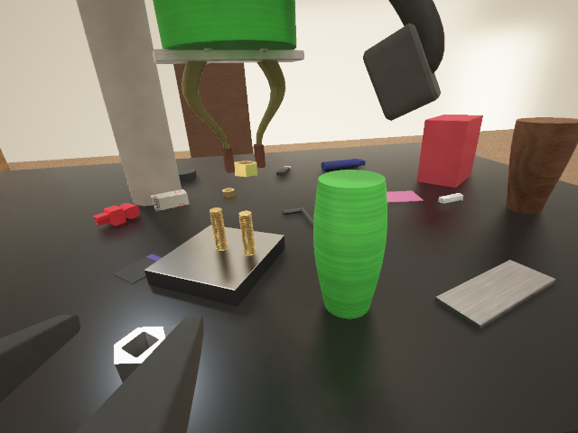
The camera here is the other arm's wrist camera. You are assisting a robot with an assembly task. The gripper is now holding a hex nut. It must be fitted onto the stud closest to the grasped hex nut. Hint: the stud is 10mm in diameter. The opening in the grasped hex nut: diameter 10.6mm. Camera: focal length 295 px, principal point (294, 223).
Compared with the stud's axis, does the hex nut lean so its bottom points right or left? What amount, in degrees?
3.5° left
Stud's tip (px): (244, 213)
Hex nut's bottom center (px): (246, 174)
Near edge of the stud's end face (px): (245, 215)
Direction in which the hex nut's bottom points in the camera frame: [-0.01, 0.93, 0.36]
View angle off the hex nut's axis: 78.2°
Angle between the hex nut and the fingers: 4.4°
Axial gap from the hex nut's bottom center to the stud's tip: 30.0 mm
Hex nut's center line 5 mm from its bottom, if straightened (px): (245, 167)
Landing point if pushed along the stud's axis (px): (250, 212)
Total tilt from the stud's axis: 4.4°
